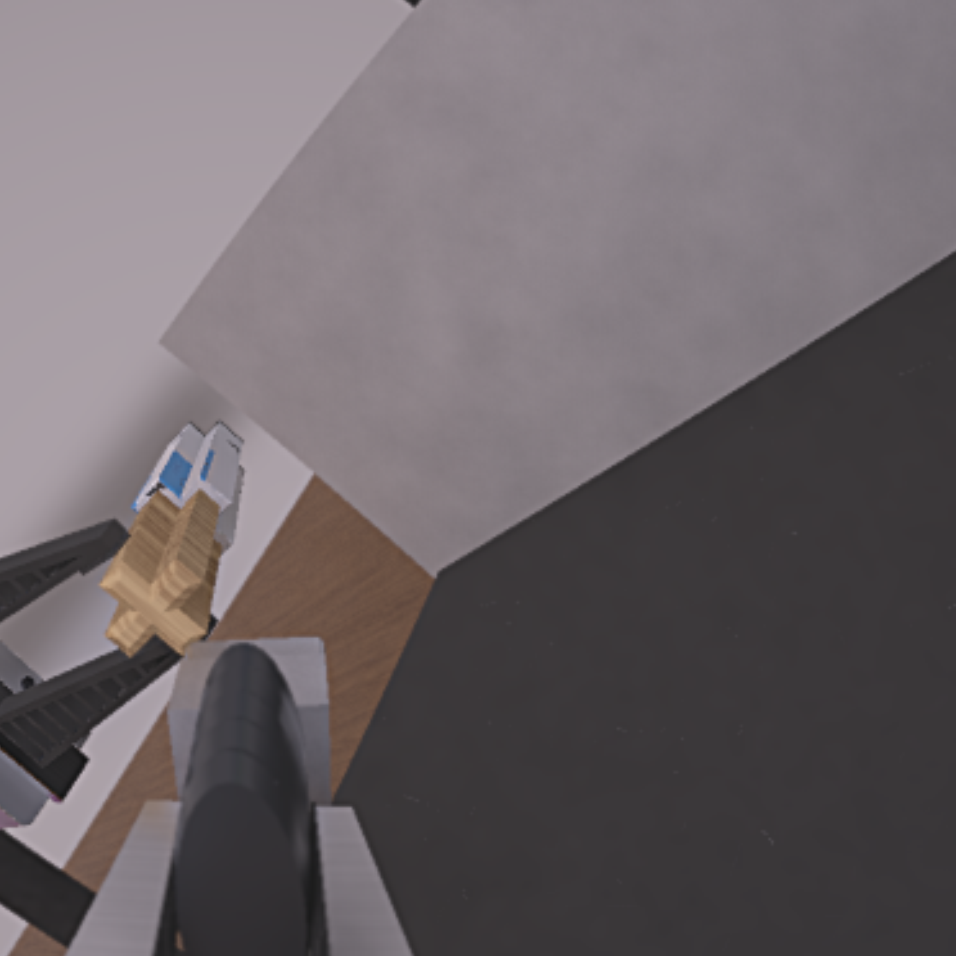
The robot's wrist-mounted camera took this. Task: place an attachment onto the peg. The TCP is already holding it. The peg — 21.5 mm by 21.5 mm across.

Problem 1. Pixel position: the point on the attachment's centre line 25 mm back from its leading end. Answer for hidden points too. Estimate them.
(253, 769)

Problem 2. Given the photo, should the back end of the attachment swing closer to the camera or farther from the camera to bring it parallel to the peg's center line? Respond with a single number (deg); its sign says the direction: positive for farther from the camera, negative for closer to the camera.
-1

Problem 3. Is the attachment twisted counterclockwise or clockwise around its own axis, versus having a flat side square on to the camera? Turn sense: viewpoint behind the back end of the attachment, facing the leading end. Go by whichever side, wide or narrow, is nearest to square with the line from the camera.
Counterclockwise

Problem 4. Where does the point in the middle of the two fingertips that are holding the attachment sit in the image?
(248, 830)

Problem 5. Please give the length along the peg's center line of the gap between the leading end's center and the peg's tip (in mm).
0.7

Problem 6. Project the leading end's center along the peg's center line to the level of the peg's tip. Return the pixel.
(258, 698)

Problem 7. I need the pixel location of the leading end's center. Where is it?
(258, 699)

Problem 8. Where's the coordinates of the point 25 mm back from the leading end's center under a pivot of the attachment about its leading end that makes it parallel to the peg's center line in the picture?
(256, 766)

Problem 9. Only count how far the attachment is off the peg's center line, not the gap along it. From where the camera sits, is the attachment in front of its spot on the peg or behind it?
behind

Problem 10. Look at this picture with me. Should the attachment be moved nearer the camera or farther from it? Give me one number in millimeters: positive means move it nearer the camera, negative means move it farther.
+13.9 mm

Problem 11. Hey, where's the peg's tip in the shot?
(151, 613)

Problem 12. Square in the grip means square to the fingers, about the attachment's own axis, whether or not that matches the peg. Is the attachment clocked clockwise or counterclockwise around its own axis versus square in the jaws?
Counterclockwise
